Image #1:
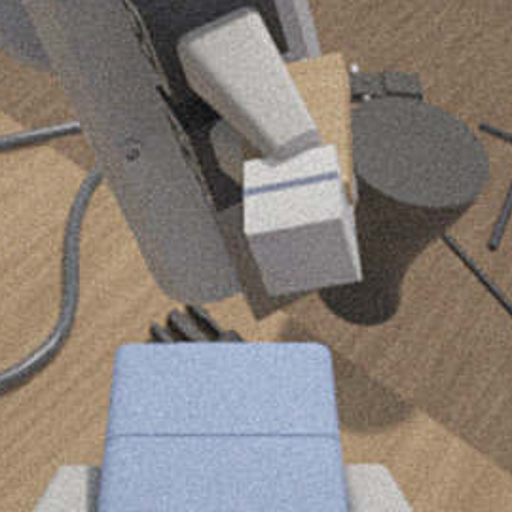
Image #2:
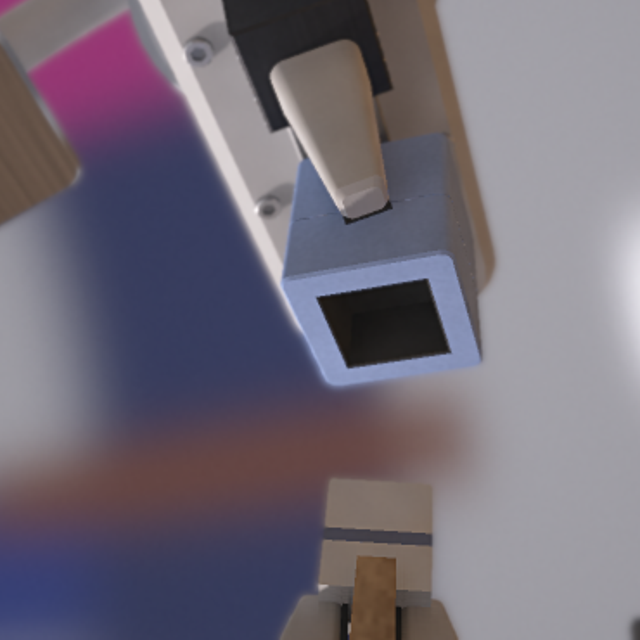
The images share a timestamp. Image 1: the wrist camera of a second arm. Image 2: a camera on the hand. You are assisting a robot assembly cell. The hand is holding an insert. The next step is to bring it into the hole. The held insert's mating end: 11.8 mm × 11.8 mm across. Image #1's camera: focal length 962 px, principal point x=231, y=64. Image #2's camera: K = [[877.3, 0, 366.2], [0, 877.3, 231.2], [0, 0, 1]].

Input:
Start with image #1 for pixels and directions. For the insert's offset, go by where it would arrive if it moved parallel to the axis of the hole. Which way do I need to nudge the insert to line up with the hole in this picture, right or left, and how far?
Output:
Left, 10 mm
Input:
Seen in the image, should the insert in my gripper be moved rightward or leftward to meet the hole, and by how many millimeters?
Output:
Leftward, 10 mm
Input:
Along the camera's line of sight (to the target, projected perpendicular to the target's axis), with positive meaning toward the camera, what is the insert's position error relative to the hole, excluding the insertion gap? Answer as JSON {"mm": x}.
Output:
{"mm": 2}
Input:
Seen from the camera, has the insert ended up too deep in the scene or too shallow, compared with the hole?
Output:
Too shallow
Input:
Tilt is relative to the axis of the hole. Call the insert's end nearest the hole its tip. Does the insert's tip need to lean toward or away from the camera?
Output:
It needs to lean toward the camera.
